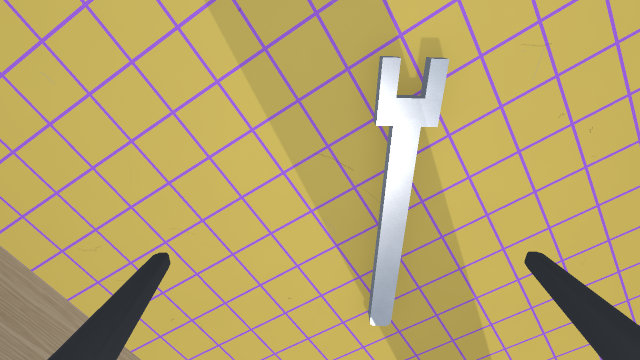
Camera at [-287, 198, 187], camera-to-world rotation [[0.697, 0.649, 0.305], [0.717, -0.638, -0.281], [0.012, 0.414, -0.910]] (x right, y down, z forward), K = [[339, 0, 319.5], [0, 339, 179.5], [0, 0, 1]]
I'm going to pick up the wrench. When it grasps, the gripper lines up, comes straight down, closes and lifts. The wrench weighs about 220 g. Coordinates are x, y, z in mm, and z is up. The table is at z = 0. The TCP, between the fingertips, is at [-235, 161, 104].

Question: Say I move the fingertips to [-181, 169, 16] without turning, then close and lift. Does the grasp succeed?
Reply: No.
